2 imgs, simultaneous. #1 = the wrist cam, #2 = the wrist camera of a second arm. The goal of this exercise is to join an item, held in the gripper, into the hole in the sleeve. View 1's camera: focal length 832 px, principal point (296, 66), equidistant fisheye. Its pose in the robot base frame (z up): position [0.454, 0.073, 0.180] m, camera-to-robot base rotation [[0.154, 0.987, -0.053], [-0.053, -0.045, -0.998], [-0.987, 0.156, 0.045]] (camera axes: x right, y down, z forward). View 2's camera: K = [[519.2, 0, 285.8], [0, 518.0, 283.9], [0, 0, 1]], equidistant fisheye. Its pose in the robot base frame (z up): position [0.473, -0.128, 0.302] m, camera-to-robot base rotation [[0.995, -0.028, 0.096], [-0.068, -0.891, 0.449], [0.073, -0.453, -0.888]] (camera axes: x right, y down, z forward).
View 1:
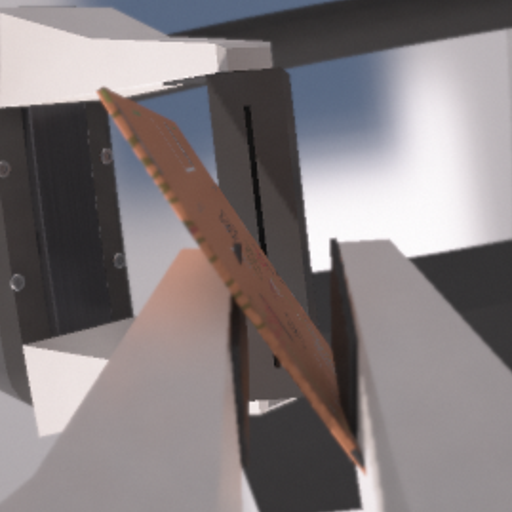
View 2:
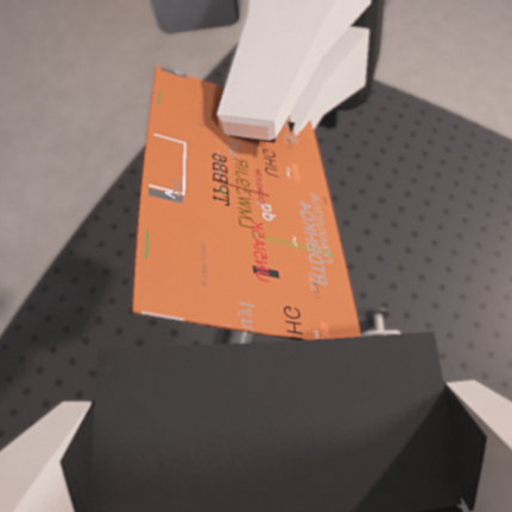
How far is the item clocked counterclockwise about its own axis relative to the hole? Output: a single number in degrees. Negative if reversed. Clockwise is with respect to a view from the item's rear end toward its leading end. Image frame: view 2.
28
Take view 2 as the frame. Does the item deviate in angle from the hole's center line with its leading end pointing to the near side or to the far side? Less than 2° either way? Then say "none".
near side
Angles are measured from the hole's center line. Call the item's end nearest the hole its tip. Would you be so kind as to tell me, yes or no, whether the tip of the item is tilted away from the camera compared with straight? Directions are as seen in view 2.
No
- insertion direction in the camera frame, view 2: [0.07, 0.89, -0.46]
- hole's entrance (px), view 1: (262, 240)
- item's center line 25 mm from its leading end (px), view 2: (249, 240)
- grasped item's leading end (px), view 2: (259, 333)
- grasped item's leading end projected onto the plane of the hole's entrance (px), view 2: (260, 352)
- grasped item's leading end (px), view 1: (250, 237)
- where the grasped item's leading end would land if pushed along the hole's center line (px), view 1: (252, 234)
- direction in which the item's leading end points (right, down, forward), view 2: [0.12, 0.82, -0.55]
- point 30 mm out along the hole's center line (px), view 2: (260, 233)
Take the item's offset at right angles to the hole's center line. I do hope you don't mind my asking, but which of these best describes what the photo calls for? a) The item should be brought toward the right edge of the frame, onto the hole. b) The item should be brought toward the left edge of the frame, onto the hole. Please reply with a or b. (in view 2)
a
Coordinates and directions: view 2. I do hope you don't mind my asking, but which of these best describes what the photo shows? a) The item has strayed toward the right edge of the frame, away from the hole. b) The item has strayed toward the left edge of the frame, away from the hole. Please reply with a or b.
b
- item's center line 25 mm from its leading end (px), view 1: (252, 252)
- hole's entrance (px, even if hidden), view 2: (267, 354)
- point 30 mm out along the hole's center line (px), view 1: (247, 268)
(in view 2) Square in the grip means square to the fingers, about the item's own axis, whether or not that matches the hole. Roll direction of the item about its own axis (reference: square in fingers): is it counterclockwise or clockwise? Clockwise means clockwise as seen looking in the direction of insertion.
counterclockwise
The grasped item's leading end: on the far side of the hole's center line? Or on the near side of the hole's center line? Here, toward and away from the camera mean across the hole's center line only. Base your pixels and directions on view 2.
near side
